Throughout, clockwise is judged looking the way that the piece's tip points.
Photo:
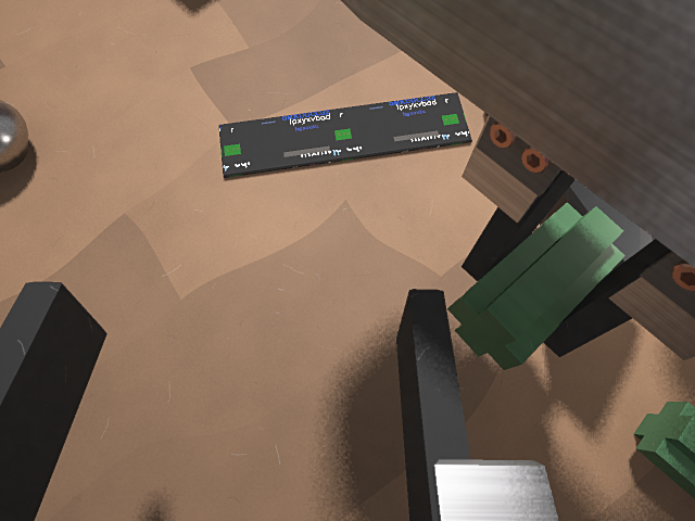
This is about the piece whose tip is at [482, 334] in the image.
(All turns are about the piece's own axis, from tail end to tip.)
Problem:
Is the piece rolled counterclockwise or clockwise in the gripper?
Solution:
counterclockwise
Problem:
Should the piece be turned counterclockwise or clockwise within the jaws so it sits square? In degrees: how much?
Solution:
clockwise, 7°
